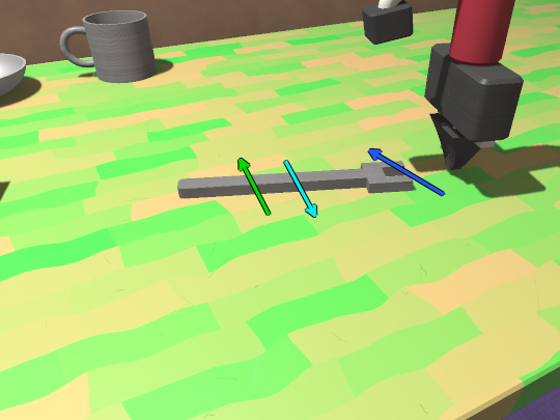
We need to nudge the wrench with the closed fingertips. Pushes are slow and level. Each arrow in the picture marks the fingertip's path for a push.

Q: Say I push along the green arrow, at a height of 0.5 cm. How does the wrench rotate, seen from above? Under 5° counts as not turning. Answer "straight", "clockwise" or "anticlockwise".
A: clockwise

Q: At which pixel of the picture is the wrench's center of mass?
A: (305, 181)

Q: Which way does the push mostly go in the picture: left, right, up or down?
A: up

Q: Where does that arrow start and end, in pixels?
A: From (268, 213) to (240, 160)
